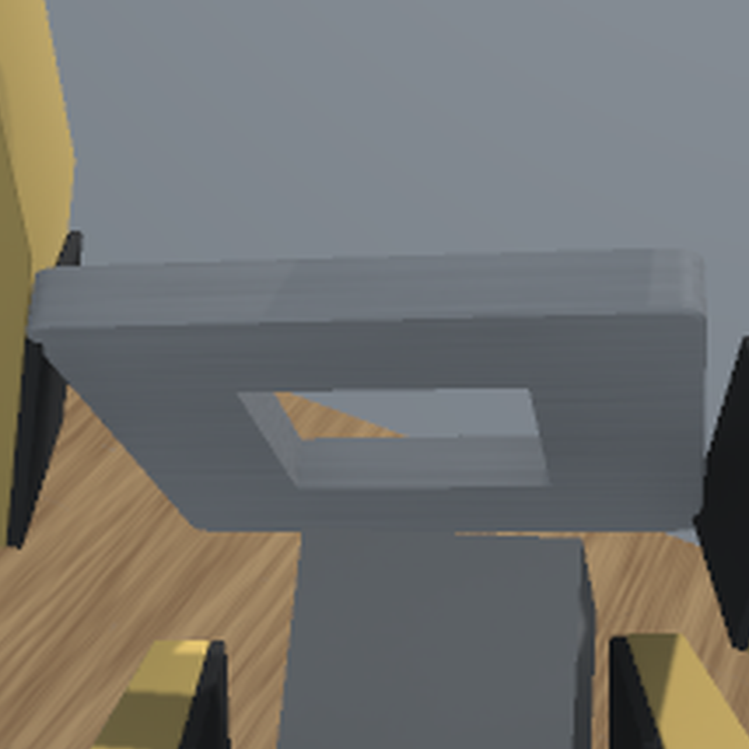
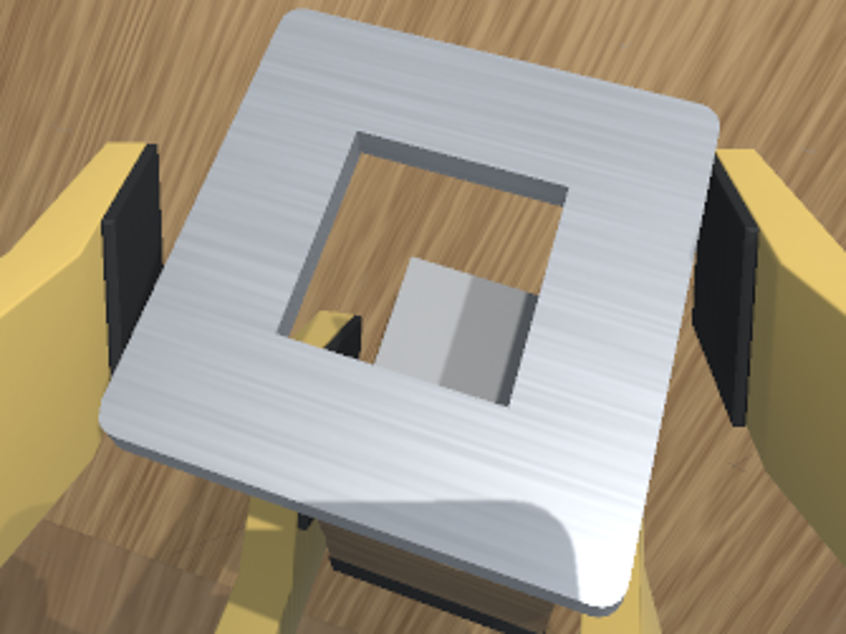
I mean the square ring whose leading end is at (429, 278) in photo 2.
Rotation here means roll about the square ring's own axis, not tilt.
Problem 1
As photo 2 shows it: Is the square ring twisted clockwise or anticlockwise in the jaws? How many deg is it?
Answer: 18° clockwise
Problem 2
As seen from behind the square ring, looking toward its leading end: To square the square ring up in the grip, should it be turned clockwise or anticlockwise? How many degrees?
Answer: 18° anticlockwise
